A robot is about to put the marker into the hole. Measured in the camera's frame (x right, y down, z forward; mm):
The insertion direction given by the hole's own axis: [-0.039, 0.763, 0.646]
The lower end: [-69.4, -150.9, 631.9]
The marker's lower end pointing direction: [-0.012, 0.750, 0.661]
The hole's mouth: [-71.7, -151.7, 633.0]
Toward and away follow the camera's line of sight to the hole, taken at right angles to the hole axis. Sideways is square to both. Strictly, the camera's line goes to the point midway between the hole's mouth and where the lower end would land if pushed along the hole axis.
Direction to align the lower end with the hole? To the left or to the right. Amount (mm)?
Left, 2 mm
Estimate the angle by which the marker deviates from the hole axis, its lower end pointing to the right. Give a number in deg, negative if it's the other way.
2
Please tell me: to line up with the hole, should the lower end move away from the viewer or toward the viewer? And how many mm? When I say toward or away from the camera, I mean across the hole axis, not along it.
Away, 2 mm
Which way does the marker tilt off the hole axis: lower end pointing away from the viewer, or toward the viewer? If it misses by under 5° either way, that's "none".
none
